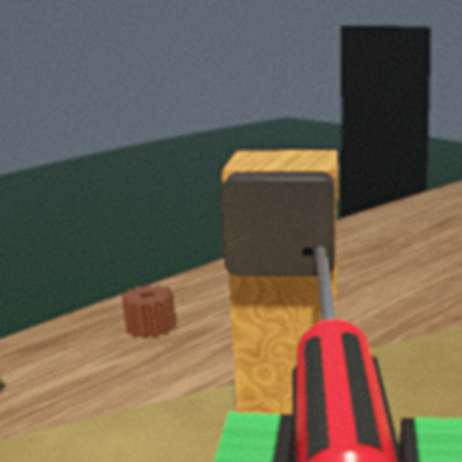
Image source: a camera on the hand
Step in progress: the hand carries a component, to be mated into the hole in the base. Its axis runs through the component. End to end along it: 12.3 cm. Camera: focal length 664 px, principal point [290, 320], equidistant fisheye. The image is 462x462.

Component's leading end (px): [320, 250]
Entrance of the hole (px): [307, 252]
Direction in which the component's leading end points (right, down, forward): [0.01, -0.39, 0.92]
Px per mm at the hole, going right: 3.2
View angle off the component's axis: 17 degrees
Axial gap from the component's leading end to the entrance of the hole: 1.8 mm
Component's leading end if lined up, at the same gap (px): [307, 254]
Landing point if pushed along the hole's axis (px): [320, 249]

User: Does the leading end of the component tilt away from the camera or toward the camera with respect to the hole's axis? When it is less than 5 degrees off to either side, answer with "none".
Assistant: none

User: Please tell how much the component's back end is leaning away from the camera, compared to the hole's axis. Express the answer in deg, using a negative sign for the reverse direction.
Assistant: -3

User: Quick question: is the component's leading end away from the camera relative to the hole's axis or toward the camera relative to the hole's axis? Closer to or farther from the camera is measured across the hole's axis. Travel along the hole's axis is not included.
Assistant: Toward

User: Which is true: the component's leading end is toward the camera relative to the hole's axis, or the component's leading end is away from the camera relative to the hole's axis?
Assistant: Toward

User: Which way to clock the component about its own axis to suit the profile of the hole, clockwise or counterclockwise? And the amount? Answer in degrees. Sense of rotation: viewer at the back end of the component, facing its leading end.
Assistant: Can't tell exactly from this view: probably between 38 degrees clockwise and 6 degrees counterclockwise. I'd look again from closer, or from another side.

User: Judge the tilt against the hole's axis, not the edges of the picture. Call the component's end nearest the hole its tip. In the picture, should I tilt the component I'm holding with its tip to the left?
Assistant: No

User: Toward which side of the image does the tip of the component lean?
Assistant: Left
